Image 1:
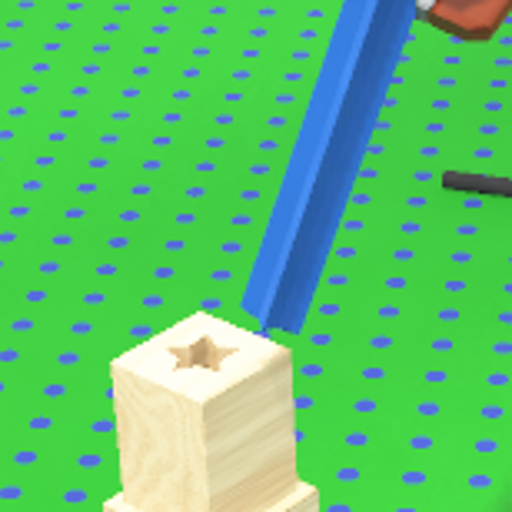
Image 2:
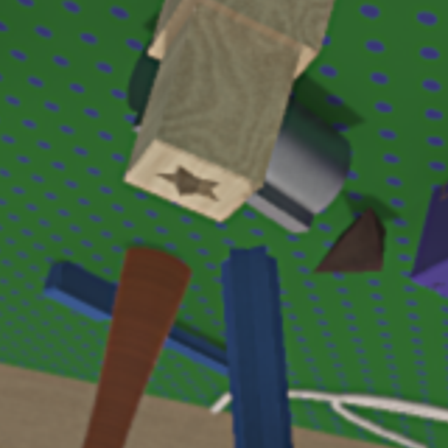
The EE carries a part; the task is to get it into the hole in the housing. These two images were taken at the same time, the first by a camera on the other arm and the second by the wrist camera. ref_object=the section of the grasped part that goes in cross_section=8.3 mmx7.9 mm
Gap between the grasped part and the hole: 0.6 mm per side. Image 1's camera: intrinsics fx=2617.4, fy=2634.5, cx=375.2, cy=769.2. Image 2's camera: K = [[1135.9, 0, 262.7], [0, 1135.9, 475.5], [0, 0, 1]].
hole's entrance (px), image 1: [200, 353]
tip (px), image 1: [271, 319]
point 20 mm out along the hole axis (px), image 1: [191, 212]
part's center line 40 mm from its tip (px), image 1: [369, 41]
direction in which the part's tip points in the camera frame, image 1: [-0.31, 0.70, 0.65]
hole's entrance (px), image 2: [190, 184]
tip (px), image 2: [248, 254]
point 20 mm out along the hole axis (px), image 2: [152, 310]
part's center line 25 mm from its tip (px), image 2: [261, 419]
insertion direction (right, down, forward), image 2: [0.26, -0.95, 0.19]
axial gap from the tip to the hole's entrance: 7.6 mm
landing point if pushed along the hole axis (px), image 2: [261, 207]
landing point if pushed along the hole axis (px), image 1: [274, 371]
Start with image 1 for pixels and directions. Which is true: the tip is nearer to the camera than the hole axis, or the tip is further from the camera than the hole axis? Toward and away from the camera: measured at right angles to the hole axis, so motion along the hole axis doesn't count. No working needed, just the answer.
nearer
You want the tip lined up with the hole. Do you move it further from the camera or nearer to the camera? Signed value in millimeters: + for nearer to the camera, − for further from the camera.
-5.5
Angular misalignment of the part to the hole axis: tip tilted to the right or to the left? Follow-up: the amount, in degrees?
left, 19°
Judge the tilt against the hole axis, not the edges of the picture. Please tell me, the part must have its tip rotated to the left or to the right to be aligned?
To the right.
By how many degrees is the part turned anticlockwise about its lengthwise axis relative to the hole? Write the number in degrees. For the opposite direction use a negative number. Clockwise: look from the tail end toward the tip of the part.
23
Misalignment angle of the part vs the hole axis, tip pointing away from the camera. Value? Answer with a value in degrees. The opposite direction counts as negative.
6
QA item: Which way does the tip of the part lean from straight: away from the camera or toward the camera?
The tip leans 6° away from the camera.
